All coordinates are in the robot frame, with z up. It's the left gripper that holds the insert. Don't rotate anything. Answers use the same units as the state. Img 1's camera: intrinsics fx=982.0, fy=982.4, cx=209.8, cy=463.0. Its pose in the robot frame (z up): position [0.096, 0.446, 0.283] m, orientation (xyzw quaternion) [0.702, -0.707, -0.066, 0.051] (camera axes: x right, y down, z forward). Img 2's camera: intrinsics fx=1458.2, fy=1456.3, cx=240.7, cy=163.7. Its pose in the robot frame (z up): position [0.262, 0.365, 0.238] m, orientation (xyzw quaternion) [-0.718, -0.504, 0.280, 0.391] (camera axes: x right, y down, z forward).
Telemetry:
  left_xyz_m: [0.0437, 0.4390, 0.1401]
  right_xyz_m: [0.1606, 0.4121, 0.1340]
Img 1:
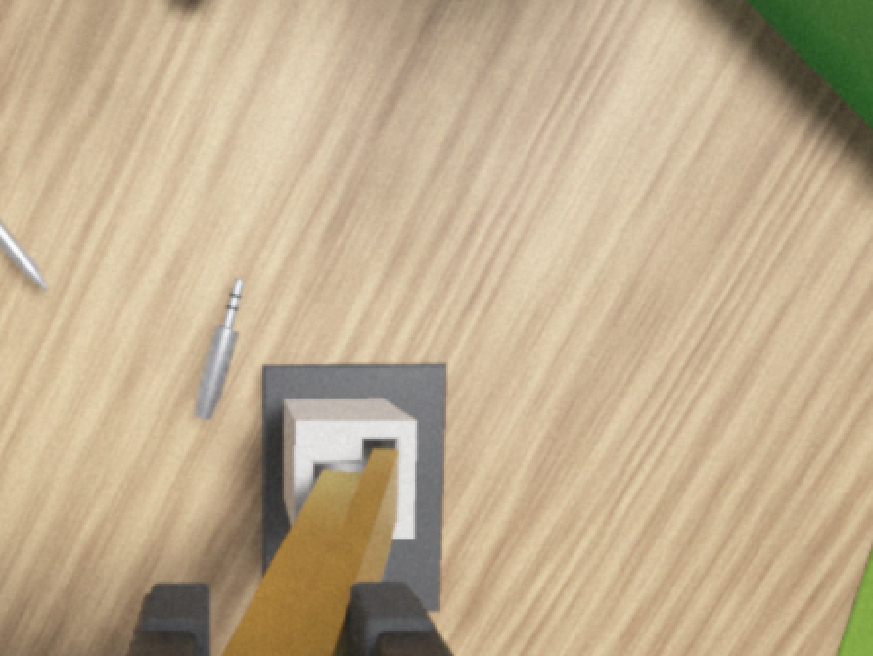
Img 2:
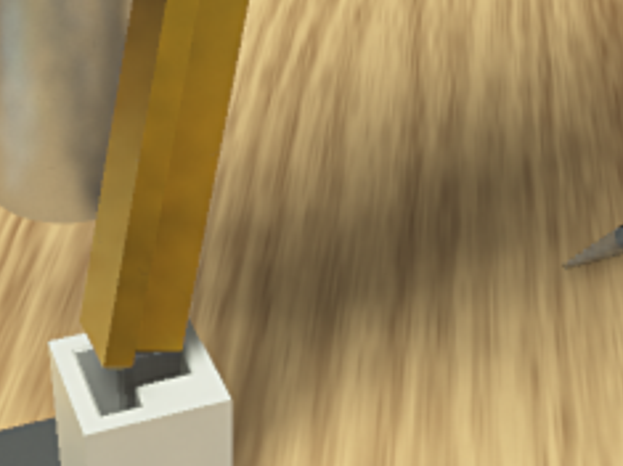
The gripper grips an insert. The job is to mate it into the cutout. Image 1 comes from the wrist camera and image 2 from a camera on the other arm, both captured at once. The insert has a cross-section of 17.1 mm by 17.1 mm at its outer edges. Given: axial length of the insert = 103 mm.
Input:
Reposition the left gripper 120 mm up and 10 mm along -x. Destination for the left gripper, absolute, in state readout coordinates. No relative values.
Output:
[0.0337, 0.4390, 0.2601]
